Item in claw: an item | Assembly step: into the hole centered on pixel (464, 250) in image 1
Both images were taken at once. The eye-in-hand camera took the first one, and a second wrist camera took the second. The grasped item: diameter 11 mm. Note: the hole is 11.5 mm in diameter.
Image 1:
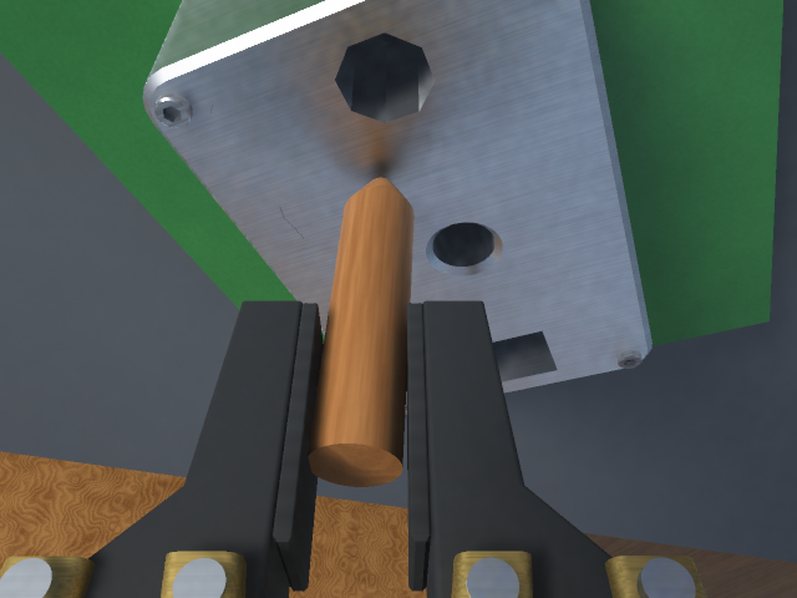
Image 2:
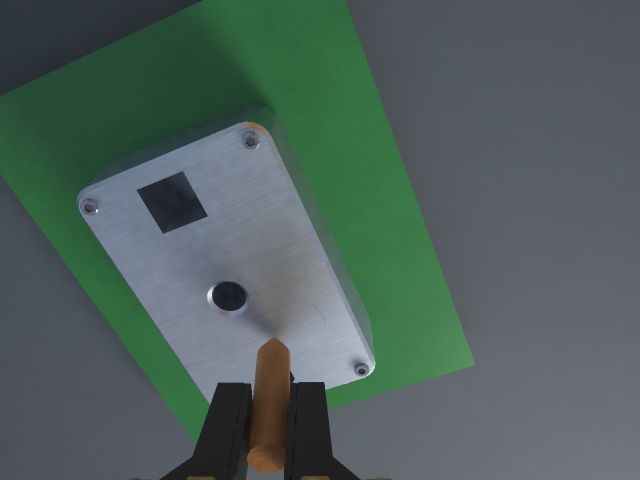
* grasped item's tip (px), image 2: [274, 342]
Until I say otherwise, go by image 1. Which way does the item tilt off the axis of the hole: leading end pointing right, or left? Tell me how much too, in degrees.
right, 2.8 degrees
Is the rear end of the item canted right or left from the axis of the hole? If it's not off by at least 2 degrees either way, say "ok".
left
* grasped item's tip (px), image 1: [381, 187]
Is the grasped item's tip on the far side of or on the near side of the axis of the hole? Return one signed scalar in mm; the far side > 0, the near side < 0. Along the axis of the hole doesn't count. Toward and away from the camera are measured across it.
-17
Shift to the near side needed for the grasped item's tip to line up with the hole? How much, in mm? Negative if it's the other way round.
-17
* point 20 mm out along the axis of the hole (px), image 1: [472, 338]
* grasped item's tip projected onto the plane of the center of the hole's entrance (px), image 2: [275, 338]
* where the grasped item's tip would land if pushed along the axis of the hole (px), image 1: [381, 178]
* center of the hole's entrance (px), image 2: [228, 298]
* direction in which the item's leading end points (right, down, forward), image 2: [-0.04, -0.45, 0.89]
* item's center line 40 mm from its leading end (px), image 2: [269, 433]
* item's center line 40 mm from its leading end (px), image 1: [360, 403]
